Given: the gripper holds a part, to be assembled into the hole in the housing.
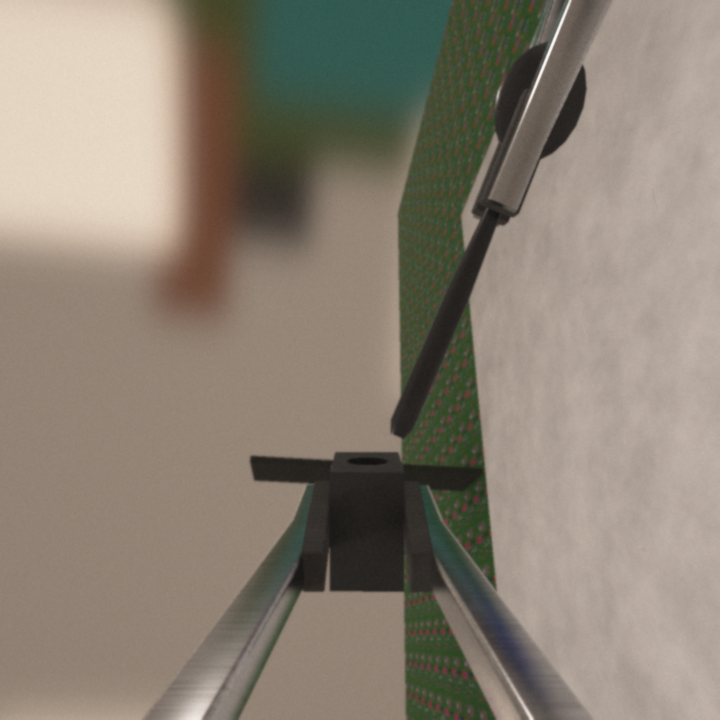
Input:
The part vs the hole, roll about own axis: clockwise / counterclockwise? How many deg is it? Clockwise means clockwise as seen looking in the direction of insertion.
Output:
counterclockwise, 1 deg
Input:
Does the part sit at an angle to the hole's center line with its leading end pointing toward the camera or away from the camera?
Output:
toward
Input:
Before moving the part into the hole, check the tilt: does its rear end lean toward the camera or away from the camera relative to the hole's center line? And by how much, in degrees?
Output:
away, 4 deg
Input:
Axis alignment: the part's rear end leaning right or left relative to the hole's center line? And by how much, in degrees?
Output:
right, 23 deg
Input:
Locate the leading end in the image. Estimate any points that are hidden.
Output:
[397, 435]
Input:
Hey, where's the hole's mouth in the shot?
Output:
[367, 461]
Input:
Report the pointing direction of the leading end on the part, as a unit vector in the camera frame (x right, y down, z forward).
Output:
[-0.40, 0.92, -0.03]
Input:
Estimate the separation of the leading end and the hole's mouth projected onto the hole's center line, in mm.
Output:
8.4 mm
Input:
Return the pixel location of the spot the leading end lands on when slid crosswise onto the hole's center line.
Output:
[367, 435]
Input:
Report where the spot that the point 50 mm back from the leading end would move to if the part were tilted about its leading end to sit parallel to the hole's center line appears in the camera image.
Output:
[398, 278]
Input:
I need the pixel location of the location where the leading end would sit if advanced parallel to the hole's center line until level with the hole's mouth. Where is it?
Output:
[397, 462]
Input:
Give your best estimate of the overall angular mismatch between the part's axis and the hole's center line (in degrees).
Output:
23 deg
